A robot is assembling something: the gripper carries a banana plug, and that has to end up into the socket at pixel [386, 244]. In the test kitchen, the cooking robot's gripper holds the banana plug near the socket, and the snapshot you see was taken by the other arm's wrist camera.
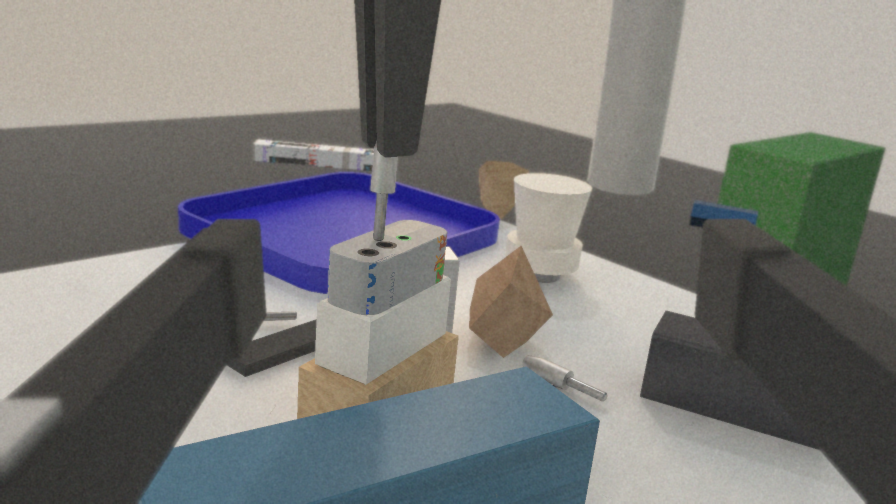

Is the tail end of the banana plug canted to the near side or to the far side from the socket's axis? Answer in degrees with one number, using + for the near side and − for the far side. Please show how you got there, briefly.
Tip at (378, 239)
20 mm back along its center line: (383, 185)
If it were straight, that would be at (381, 185)
The difference has a component of 0.9 px to the far side
At about 0.75 px/mm, that's 0.9 / 0.75 = 1.2 mm
Its tail end leans asin(1.2 / 20) = 3° that way, so its tip points to the near side
Final answer: -3
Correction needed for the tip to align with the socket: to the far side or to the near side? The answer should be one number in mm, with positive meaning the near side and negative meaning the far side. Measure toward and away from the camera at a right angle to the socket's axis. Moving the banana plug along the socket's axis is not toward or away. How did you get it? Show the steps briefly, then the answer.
Tip at (378, 239), socket at (386, 244)
Gap along the axis ≈ 0.2 mm
Pushed straight in, it lands at (378, 240)
Its miss has a component of 3.8 px to the far side
Scale that way ≈ 0.93 px/mm
Offset = 3.8 / 0.93 = 4.1 mm
Final answer: +4.1
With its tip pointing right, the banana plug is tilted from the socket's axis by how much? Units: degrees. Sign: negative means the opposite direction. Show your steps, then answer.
Tip at (378, 239)
20 mm back along its center line: (383, 185)
If it were straight, that would be at (381, 185)
The difference has a component of 1.2 px right
At about 2.87 px/mm, that's 1.2 / 2.87 = 0.4 mm
Its tail end leans asin(0.4 / 20) = 1° that way, so its tip points left
Final answer: -1
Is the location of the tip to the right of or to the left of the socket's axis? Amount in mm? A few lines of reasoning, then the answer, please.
Tip at (378, 239), socket at (386, 244)
Gap along the axis ≈ 0.2 mm
Pushed straight in, it lands at (378, 240)
Its miss has a component of 8.6 px left
Scale that way ≈ 2.82 px/mm
Offset = 8.6 / 2.82 = 3.0 mm
Final answer: left, 3.0 mm
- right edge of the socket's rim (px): (393, 245)
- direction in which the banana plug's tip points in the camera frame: [-0.11, 0.95, 0.28]
